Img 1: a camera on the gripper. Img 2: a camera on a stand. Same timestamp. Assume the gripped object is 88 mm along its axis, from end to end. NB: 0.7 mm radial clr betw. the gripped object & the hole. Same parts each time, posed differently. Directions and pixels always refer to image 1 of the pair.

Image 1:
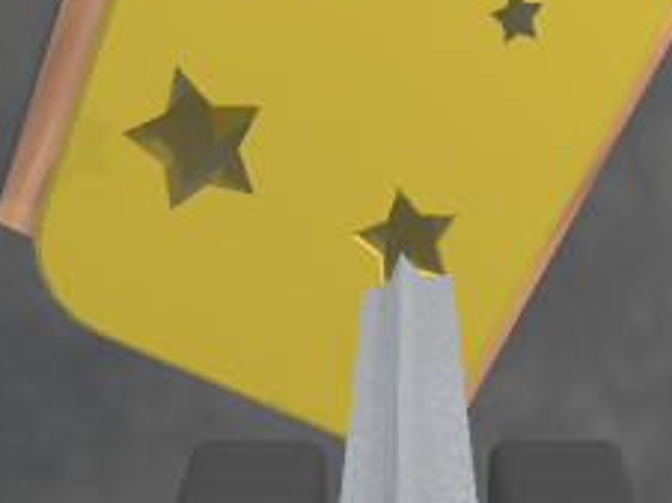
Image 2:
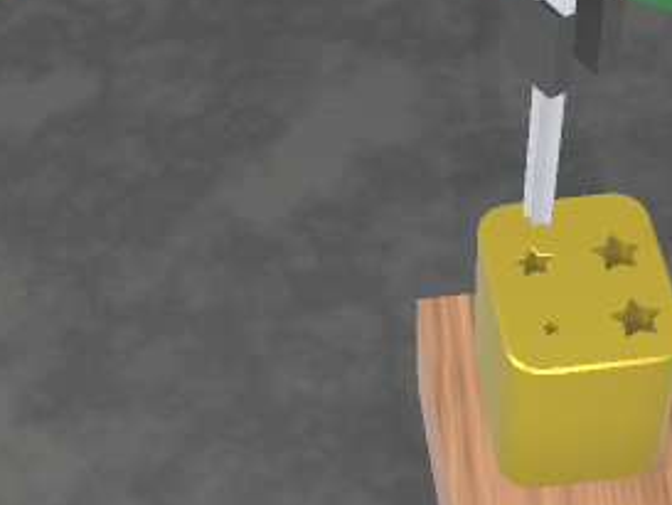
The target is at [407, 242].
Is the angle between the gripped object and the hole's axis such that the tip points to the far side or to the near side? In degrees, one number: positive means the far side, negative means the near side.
0
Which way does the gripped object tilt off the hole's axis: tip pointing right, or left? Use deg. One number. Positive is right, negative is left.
0

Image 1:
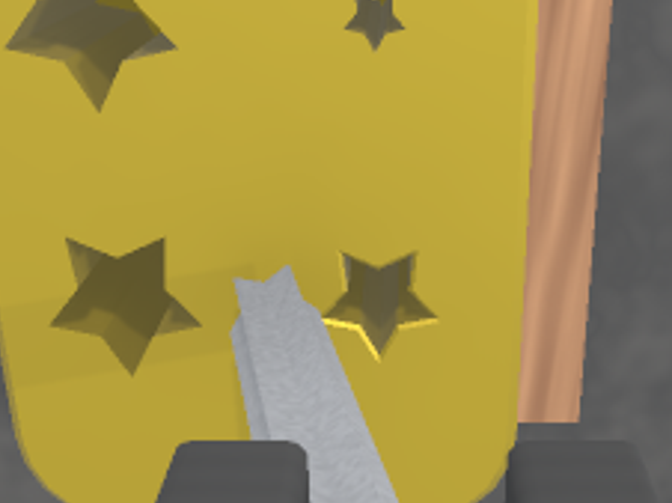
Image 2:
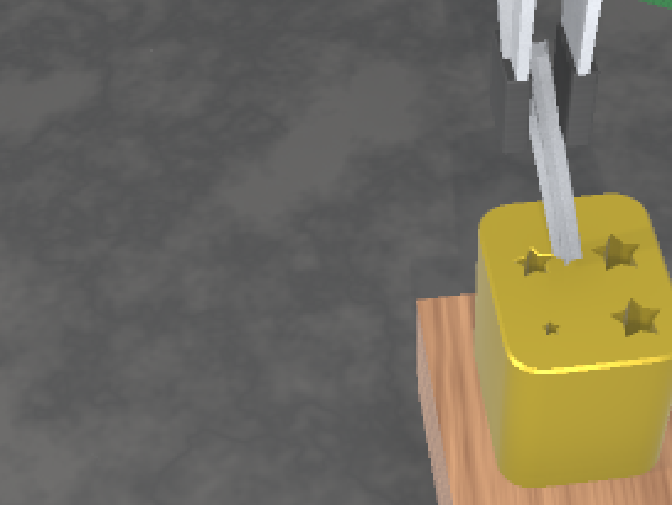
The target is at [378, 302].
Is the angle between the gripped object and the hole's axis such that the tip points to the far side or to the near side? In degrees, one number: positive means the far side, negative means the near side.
+4
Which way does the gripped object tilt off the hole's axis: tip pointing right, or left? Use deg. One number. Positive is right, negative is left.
-11

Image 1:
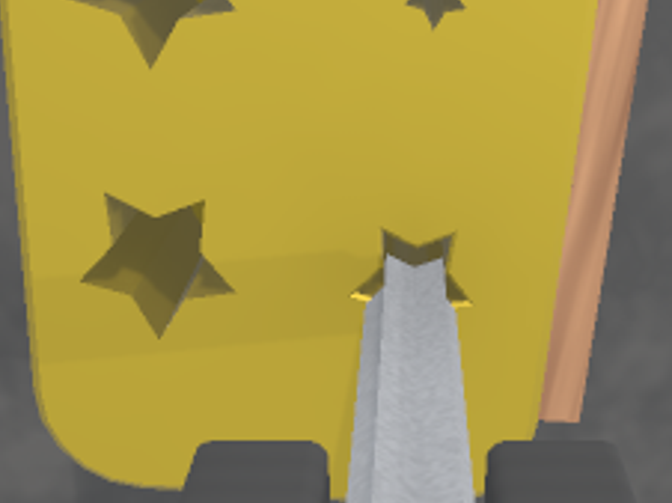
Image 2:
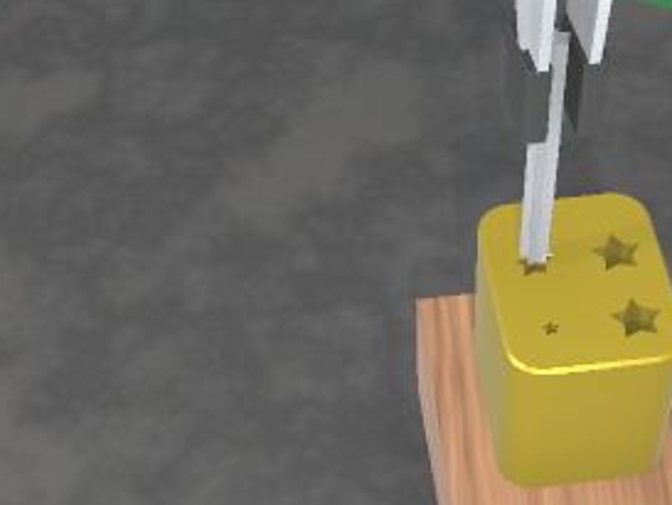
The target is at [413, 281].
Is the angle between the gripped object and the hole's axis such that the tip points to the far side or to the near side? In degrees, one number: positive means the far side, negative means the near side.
0
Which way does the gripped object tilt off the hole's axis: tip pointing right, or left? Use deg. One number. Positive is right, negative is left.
0

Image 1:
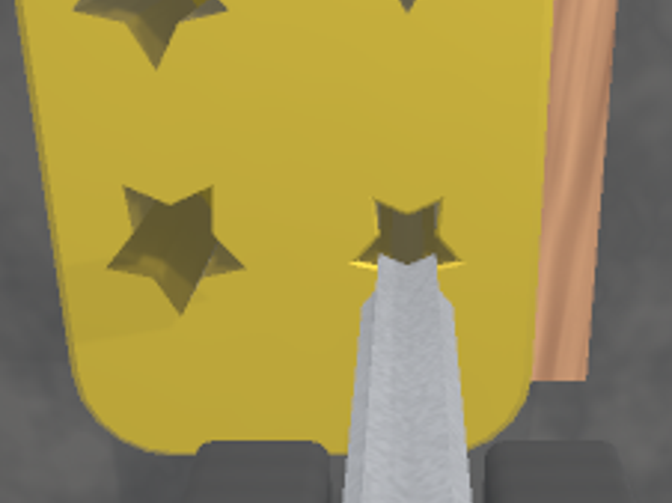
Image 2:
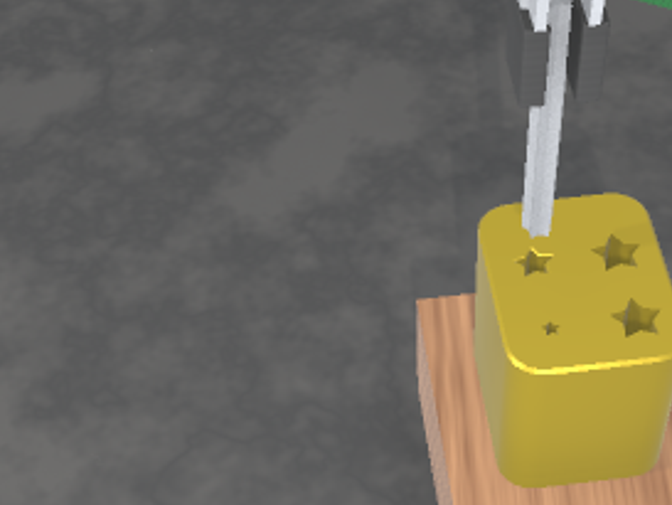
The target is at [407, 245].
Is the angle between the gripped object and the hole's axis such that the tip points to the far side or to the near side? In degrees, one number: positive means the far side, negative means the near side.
0
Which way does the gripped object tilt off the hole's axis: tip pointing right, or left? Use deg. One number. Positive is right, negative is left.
0

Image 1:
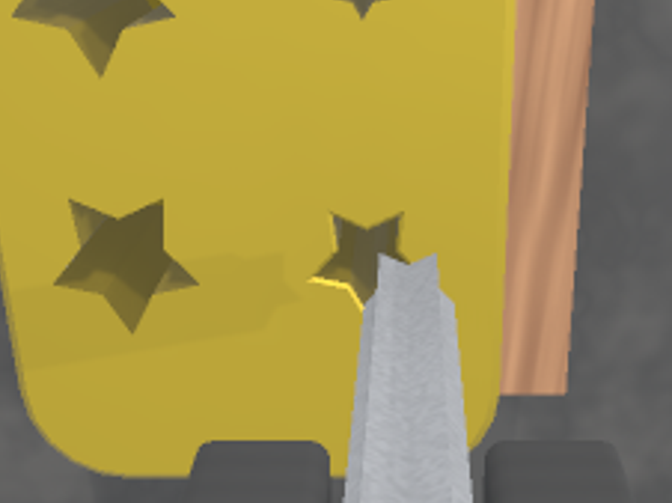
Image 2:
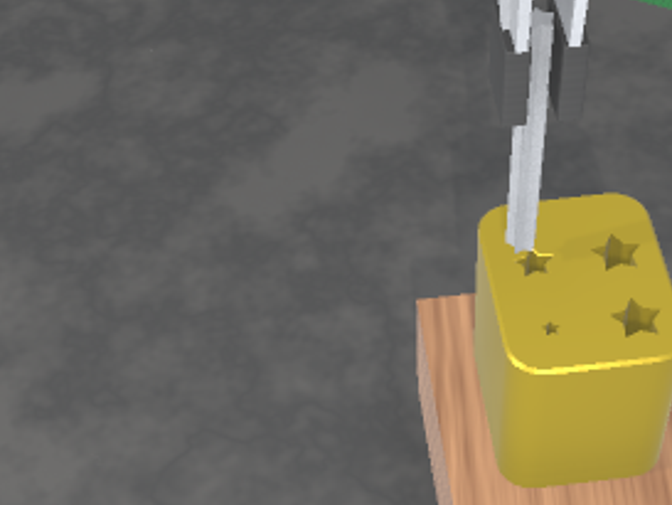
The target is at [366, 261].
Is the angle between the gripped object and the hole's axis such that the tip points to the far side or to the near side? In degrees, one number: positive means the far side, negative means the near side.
0
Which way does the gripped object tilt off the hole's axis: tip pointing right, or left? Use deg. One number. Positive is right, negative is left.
0
